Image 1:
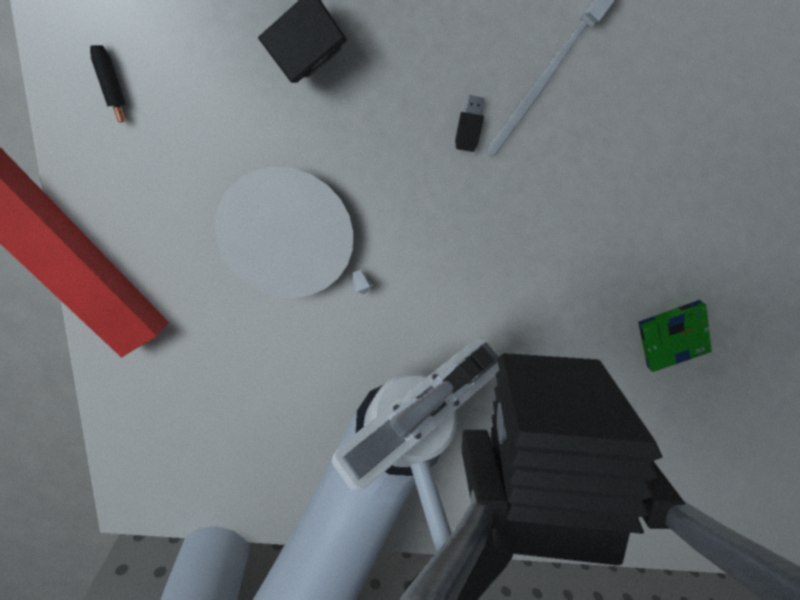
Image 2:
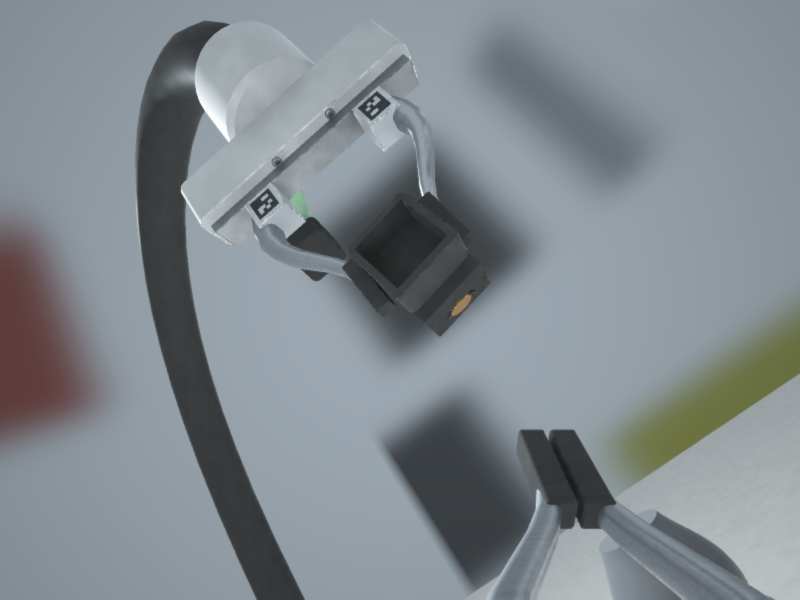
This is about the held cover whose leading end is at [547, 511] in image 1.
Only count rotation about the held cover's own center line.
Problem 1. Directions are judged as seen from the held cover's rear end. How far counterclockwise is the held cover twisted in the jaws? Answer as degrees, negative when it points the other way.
-7
